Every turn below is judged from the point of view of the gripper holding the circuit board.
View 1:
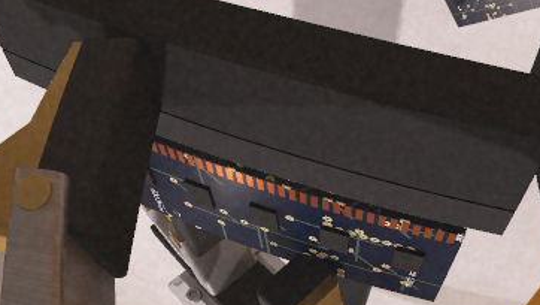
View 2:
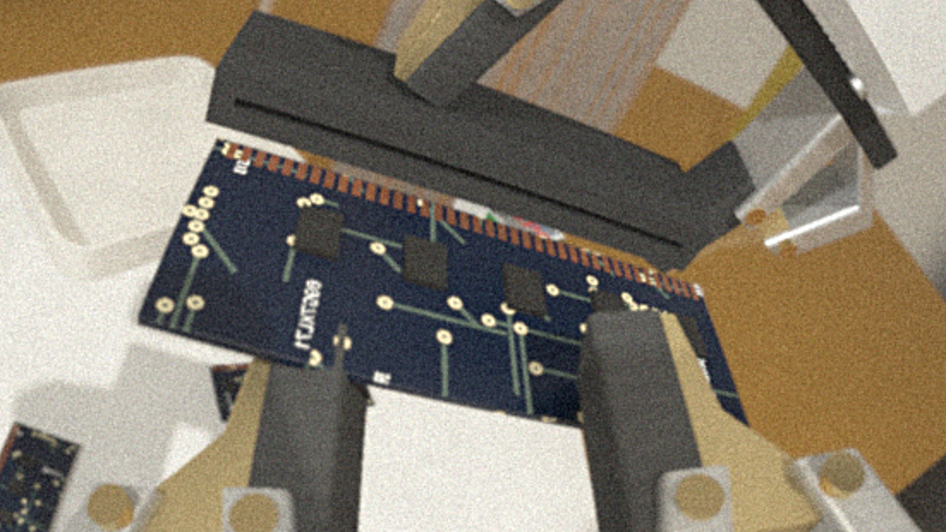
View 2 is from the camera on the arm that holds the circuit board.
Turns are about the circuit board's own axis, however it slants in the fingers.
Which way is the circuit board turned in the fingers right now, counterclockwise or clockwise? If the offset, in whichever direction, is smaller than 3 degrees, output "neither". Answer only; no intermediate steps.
clockwise
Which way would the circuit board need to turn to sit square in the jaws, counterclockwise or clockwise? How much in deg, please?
25 degrees counterclockwise
